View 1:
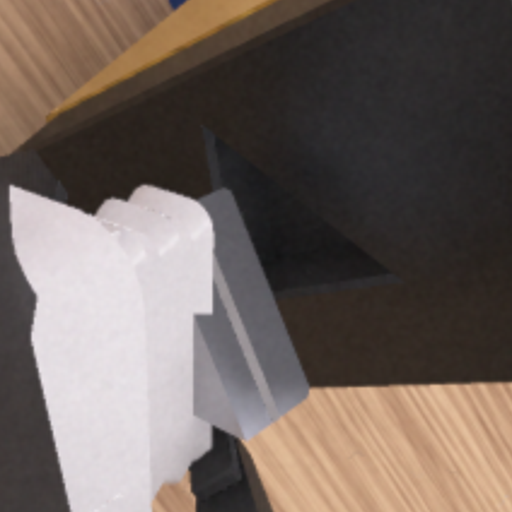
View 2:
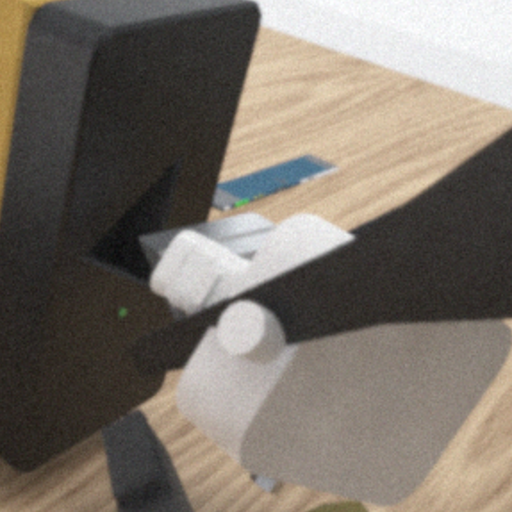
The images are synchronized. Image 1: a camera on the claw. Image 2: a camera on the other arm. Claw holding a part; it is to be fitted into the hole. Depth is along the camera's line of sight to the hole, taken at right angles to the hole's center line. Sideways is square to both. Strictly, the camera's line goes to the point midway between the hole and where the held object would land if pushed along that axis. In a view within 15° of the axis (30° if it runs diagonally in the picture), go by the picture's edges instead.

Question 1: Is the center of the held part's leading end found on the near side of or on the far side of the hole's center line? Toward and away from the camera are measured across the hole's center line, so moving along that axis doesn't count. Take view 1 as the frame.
Far side

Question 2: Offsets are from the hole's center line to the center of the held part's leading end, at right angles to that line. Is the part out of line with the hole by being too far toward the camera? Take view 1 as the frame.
No

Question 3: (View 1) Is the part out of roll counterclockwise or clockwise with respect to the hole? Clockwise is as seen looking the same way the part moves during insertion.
Clockwise

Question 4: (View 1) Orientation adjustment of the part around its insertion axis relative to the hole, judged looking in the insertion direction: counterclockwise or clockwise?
counterclockwise

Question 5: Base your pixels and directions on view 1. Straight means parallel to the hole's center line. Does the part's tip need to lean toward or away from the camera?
It needs to lean toward the camera.

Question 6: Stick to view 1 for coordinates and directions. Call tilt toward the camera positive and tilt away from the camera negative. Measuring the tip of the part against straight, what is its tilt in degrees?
-11.1°

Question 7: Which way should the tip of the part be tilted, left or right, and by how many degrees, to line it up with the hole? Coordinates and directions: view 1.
Left, 13.6 degrees

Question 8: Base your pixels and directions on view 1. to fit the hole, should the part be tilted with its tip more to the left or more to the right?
left
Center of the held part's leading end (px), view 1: (228, 302)
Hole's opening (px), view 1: (275, 241)
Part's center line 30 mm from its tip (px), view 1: (71, 390)
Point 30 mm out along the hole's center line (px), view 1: (153, 377)
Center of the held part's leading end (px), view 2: (189, 260)
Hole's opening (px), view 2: (140, 234)
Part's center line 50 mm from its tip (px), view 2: (371, 384)
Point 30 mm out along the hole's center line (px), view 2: (258, 296)
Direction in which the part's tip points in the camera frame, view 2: [-0.48, -0.44, 0.76]
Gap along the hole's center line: 12.4 mm
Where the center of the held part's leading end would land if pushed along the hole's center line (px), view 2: (142, 236)
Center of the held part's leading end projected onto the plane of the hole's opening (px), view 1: (275, 250)
